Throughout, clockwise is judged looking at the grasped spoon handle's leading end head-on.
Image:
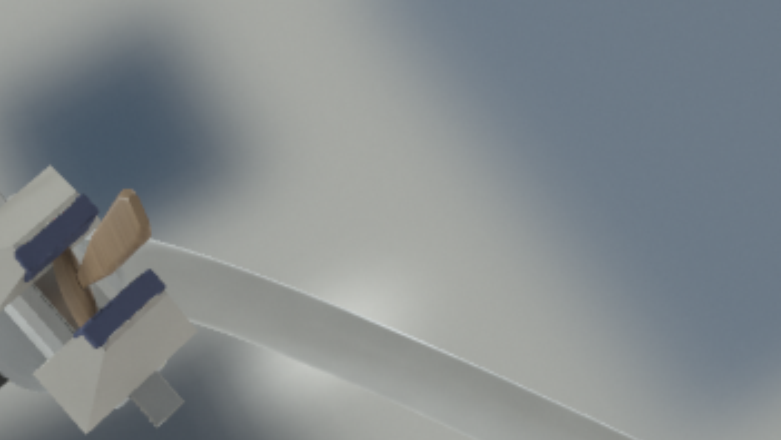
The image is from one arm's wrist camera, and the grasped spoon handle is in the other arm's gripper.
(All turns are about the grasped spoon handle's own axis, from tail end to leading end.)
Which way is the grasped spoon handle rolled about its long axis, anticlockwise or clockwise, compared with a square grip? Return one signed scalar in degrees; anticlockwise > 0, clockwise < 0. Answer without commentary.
-18

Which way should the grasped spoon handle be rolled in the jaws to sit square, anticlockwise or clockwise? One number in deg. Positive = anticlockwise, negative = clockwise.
18
